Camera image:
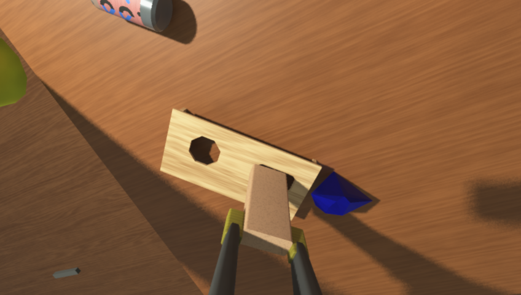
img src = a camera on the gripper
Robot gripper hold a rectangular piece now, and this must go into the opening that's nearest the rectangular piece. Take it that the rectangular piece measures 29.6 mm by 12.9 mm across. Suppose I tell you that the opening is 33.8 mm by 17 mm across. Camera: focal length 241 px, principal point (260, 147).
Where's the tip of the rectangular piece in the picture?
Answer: (267, 174)
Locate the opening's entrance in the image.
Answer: (274, 178)
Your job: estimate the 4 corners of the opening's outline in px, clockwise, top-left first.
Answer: (259, 163), (296, 178), (288, 192), (252, 179)
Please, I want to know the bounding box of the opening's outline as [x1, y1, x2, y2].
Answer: [252, 163, 296, 192]
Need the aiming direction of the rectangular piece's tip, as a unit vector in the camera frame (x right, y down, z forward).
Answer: [0.04, -0.45, 0.89]
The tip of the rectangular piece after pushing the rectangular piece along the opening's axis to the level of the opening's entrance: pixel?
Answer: (268, 171)
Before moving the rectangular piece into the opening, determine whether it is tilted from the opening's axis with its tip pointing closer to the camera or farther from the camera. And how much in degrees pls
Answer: 1.0 deg closer
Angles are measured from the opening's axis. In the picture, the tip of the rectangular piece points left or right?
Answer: left
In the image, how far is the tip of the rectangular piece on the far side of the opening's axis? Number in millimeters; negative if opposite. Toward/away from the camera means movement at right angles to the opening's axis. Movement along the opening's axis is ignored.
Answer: -5.7
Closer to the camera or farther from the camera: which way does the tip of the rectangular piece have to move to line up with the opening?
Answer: farther
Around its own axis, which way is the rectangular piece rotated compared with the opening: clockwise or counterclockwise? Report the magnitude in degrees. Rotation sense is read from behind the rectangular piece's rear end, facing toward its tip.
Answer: 0.8 deg counterclockwise
